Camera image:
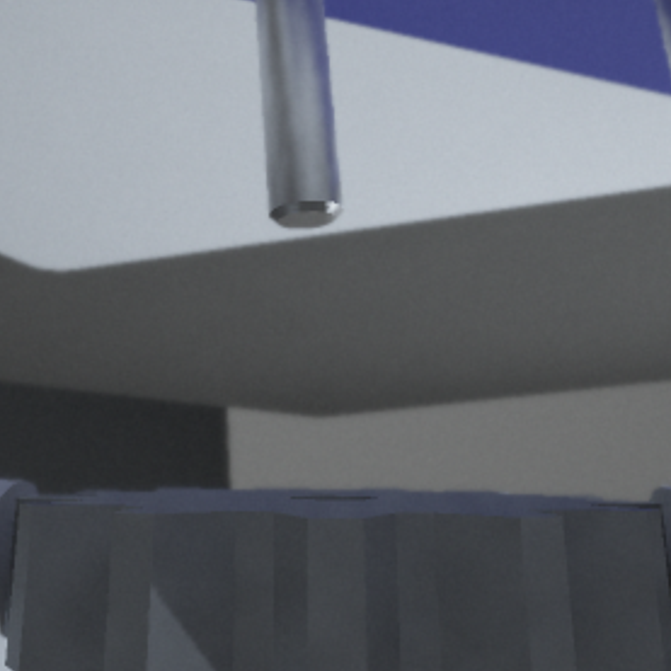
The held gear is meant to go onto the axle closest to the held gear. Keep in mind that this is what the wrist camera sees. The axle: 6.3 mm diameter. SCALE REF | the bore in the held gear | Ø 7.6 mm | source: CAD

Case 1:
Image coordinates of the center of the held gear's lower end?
(332, 497)
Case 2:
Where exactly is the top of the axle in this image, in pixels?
(306, 220)
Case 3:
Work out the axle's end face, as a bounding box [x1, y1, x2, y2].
[277, 211, 336, 229]
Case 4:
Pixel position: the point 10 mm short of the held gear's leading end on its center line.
(334, 632)
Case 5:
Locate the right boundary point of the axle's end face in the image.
(336, 218)
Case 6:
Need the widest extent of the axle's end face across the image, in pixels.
59
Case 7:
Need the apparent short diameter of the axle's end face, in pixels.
18
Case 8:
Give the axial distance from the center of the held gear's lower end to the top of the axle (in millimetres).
21.7
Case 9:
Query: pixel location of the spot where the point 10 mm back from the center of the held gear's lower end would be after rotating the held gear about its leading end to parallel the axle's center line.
(343, 632)
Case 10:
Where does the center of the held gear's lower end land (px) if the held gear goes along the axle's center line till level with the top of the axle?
(311, 246)
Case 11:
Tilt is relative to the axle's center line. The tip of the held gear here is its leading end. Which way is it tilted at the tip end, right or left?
right
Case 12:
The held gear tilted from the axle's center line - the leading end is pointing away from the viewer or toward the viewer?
Toward
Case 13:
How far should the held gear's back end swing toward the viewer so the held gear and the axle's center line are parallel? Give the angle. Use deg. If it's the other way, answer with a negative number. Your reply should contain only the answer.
2.0
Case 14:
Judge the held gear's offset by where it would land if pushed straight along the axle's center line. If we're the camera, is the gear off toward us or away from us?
away from us
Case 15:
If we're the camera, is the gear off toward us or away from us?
away from us
